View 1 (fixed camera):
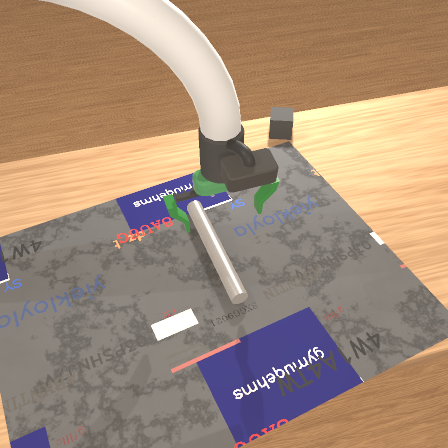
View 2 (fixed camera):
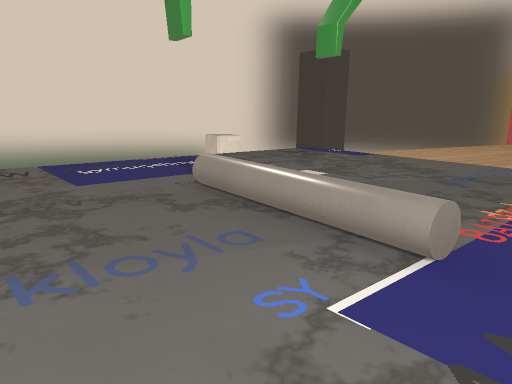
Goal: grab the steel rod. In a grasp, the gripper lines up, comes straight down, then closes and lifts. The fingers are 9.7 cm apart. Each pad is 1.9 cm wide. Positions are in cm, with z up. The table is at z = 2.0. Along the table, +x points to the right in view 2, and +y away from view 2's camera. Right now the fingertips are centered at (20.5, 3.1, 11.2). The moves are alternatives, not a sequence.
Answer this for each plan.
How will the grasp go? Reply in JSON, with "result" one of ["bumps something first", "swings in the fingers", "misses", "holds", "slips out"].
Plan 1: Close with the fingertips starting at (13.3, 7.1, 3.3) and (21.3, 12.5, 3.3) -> {"result": "swings in the fingers"}
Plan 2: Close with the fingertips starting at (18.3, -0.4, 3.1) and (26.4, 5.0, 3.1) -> {"result": "holds"}
